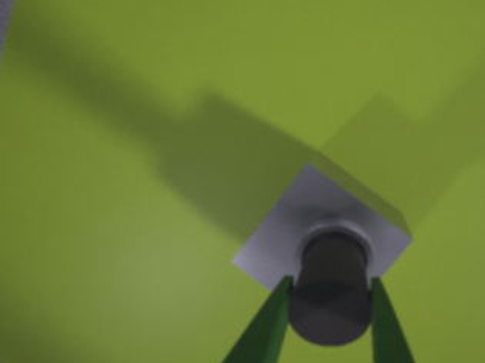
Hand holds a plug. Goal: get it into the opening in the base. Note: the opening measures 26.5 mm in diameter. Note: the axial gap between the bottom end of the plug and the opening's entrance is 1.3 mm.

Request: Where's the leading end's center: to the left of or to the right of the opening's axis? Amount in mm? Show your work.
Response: Leading end at [334, 266], opening at [334, 262]
Gap along the axis ≈ 1.3 mm
Pushed straight in, it lands at [334, 264]
Its miss has a component of 0.8 px to the right
Scale that way ≈ 2.54 px/mm
Offset = 0.8 / 2.54 = 0.3 mm
Answer: 0.3 mm right
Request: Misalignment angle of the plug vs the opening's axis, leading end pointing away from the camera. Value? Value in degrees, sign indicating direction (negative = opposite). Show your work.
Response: If it were straight, the plug would be seen about 23° from end-on
It's seen about 28° from end-on
Its back end leans 28 - 23 = 5° further from the camera, so its leading end points nearer to the camera
Answer: -5
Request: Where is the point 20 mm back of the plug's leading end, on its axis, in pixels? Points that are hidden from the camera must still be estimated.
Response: [331, 292]
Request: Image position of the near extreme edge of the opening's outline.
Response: [337, 231]
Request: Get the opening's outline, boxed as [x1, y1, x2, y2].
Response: [300, 230, 367, 291]
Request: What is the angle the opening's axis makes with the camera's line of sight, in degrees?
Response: 22
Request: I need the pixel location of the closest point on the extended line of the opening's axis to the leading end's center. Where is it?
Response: [333, 263]
